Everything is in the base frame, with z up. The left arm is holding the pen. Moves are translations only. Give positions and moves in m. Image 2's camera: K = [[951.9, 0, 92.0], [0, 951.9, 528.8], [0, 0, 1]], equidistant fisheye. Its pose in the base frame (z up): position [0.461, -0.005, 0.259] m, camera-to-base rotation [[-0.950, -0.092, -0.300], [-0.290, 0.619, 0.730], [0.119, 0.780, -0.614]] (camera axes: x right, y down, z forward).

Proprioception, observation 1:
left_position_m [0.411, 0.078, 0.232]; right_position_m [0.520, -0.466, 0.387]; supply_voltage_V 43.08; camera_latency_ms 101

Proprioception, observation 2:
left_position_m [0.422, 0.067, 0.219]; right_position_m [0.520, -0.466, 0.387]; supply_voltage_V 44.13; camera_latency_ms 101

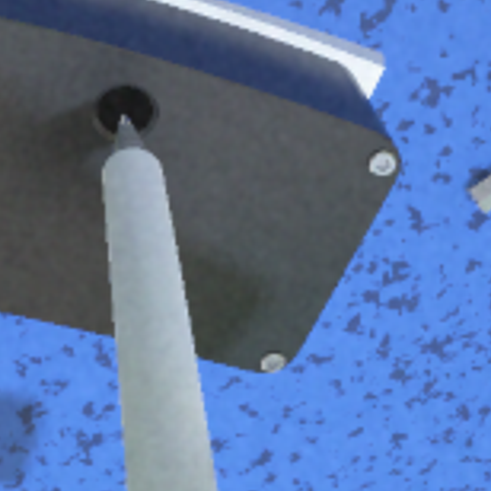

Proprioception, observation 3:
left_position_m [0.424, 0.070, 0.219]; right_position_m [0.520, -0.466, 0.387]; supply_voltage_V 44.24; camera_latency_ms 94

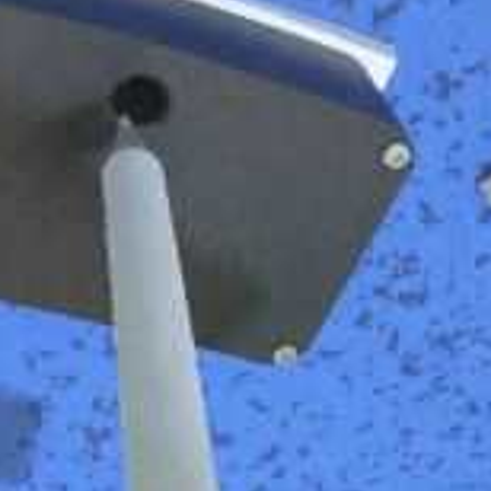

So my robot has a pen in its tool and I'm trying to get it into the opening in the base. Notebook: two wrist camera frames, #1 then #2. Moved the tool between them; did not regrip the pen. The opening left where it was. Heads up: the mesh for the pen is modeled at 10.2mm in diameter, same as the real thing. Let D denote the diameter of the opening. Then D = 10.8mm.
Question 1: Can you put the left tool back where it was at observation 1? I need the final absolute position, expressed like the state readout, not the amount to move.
[0.411, 0.078, 0.232]
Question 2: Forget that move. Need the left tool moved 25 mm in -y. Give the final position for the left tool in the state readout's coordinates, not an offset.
[0.424, 0.045, 0.219]
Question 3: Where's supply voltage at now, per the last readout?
44.24 V
